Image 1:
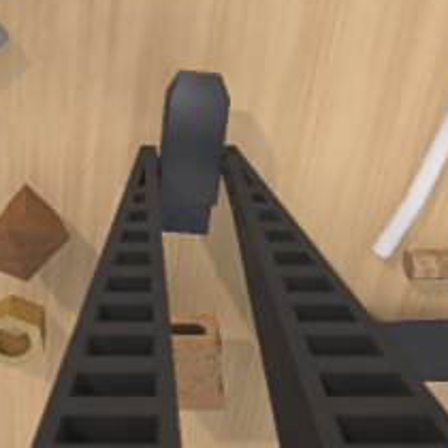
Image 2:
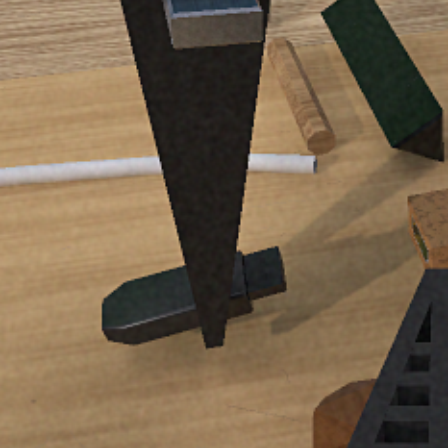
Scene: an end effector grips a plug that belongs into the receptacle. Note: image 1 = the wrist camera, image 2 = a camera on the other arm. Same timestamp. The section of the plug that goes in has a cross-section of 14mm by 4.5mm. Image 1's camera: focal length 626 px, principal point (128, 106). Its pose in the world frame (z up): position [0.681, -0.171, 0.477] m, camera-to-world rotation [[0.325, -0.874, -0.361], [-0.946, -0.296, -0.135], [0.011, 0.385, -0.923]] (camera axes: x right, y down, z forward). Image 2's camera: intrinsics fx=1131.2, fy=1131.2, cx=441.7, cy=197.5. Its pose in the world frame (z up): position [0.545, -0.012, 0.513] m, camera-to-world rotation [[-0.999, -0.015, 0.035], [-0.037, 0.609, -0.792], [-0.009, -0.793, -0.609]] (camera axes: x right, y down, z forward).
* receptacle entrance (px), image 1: (182, 329)
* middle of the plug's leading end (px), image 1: (181, 230)
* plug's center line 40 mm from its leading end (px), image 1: (198, 89)
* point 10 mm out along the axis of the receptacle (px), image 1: (183, 302)
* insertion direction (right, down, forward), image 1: [0.00, 0.92, 0.39]
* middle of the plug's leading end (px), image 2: (283, 270)
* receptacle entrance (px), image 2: (419, 240)
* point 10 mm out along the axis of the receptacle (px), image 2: (381, 248)
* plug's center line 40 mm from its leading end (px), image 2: (123, 314)
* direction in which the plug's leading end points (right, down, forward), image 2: [0.96, -0.27, 0.04]
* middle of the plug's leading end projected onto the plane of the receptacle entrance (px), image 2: (421, 242)
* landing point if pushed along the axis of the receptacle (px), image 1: (178, 330)
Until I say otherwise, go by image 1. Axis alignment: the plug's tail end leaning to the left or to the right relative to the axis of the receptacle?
right
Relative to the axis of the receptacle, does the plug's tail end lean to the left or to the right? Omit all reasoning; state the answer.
right
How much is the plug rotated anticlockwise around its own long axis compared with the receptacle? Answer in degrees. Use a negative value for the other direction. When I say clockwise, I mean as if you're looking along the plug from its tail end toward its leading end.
-1
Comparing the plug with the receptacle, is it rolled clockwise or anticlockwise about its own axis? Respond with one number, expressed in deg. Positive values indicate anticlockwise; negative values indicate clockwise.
-1
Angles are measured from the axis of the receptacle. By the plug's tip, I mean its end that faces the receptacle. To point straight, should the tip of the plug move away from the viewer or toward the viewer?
away
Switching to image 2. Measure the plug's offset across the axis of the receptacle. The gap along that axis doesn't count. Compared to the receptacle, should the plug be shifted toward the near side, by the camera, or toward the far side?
Toward the far side, 1.4 mm.
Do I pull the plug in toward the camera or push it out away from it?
Push it out away from the camera, 1.4 mm.
